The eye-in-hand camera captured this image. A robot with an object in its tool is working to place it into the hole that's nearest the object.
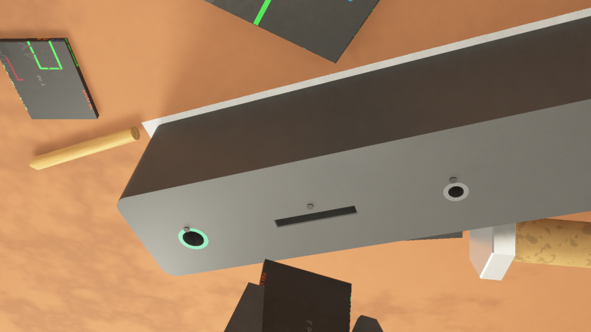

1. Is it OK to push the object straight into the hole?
Not yet. Turn the object 37.6° anticlockwise, as seen from its back end. Then guide it straight in.
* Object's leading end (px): [307, 273]
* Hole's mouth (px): [315, 216]
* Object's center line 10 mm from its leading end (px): [304, 304]
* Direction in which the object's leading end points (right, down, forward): [0.10, -0.64, 0.76]
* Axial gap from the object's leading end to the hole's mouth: 21.3 mm
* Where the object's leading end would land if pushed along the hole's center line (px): [315, 216]
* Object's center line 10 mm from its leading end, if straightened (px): [303, 304]
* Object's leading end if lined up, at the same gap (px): [307, 273]
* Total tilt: 0.7°
